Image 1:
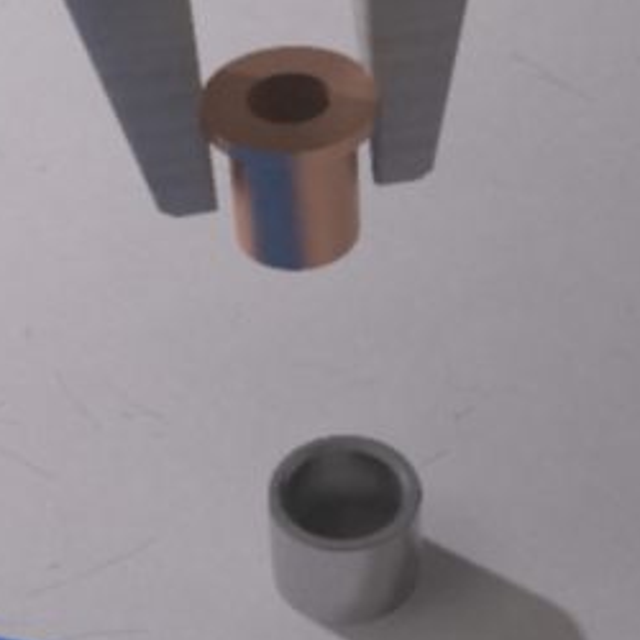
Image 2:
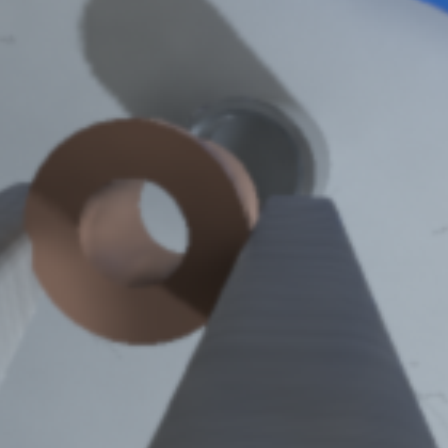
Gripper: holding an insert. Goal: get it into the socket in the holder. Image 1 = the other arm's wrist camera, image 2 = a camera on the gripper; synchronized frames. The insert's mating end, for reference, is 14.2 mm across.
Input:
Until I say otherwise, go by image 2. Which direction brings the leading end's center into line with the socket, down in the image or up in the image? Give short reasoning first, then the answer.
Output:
Leading end at (185, 207), socket at (239, 172)
Gap along the axis ≈ 46.9 mm
Pushed straight in, it lands at (271, 168)
Its miss has a component of 5.2 px up in the image
Scale that way ≈ 7.16 px/mm
Offset = 5.2 / 7.16 = 0.7 mm
Final answer: Down

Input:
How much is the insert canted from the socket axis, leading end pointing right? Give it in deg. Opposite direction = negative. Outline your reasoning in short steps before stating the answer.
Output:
Leading end at (185, 207)
10 mm back along its center line: (158, 220)
If it were straight, that would be at (157, 220)
The difference has a component of 1.1 px right
At about 10.88 px/mm, that's 1.1 / 10.88 = 0.1 mm
Its back end leans asin(0.1 / 10) = 1° that way, so its leading end points left
Final answer: -1
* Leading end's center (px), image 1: (298, 229)
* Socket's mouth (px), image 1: (343, 489)
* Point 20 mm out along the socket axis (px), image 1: (340, 385)
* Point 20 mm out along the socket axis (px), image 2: (205, 186)
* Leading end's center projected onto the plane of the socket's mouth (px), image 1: (312, 499)
